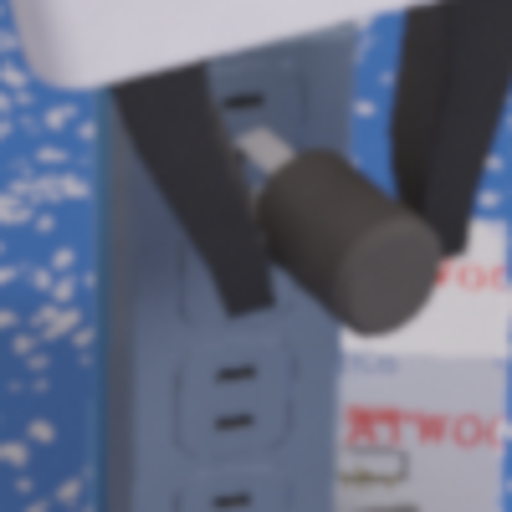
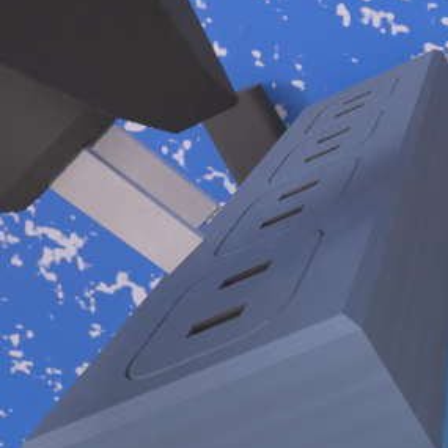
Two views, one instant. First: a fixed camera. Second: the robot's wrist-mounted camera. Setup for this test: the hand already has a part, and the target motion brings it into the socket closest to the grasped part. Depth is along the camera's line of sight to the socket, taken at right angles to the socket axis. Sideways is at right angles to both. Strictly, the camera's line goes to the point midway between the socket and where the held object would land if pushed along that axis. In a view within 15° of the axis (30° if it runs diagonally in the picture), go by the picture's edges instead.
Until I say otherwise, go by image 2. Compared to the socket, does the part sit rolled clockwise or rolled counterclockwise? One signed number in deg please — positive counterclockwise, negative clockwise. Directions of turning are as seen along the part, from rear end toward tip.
11
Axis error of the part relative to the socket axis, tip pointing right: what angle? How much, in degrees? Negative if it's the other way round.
18
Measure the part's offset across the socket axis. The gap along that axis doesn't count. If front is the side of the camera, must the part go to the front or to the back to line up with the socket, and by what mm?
To the front, 2 mm.
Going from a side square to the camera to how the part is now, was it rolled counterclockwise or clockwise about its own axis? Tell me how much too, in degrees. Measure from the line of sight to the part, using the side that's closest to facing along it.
clockwise, 22°
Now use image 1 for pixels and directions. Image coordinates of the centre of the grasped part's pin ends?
(253, 161)
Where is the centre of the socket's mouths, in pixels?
(243, 128)
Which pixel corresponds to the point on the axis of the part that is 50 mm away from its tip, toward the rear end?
(390, 281)
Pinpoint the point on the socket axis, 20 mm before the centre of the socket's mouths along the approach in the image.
(264, 187)
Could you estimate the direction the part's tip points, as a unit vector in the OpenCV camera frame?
[-0.53, -0.32, 0.78]
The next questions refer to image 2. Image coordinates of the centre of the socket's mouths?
(231, 296)
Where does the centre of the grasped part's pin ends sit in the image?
(198, 238)
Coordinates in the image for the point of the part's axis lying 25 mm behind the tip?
(26, 108)
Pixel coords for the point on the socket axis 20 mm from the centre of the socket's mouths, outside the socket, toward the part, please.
(145, 170)
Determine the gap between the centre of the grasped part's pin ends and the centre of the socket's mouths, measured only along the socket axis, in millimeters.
9 mm
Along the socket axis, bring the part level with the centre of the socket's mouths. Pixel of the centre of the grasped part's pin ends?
(234, 290)
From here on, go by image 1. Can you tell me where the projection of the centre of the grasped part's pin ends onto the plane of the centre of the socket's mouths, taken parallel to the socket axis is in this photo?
(244, 136)
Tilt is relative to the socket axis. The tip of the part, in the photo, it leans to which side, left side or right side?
left
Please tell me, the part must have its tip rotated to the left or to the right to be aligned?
To the right.
